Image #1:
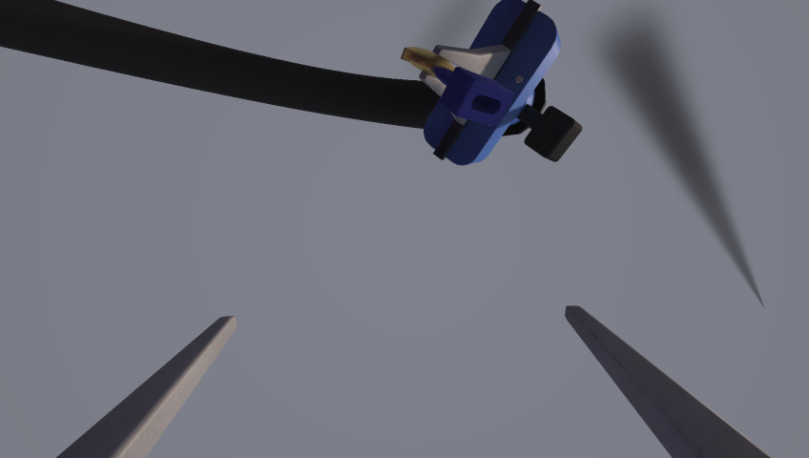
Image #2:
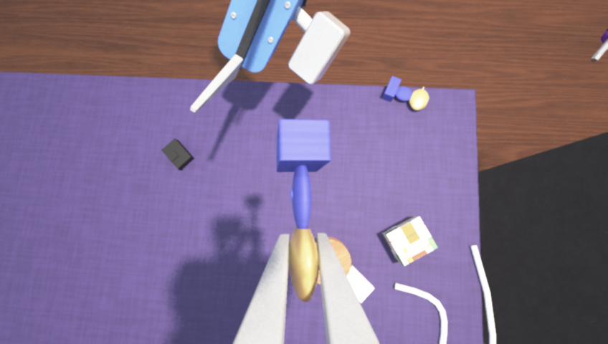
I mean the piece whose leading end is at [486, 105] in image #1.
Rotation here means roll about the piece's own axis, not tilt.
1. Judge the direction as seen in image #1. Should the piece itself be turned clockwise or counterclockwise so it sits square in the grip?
Clockwise

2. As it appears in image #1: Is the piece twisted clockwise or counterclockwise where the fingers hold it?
Counterclockwise

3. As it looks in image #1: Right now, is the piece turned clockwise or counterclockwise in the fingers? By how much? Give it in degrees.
Counterclockwise, 7°

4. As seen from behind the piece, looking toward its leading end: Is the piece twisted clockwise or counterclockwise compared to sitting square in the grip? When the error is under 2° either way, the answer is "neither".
Clockwise
